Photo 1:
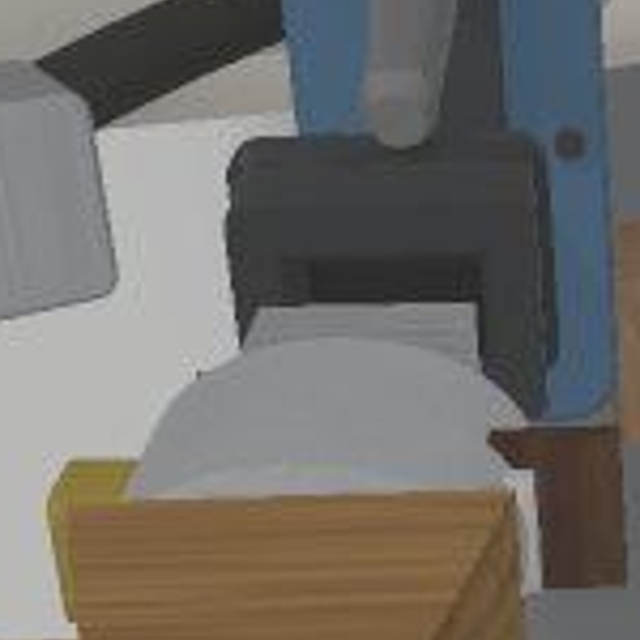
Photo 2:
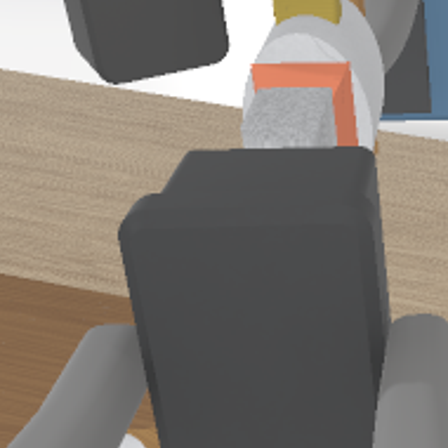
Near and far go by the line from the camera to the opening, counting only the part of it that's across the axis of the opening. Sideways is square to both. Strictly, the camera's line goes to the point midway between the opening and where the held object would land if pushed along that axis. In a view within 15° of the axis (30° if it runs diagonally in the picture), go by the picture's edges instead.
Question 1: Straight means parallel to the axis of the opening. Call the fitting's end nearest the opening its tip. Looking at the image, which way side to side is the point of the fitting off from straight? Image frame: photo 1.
Right
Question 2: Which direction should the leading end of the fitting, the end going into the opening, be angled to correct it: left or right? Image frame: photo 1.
left
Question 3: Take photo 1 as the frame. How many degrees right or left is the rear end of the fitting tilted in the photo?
2° left.
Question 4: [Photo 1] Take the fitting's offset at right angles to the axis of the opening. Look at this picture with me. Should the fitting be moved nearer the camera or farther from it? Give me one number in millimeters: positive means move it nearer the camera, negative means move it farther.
-4.3 mm
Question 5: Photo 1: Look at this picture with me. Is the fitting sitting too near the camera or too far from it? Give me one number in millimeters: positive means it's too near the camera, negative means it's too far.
+4.3 mm
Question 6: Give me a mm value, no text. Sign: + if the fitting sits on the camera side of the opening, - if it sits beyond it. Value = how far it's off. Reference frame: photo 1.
4.3
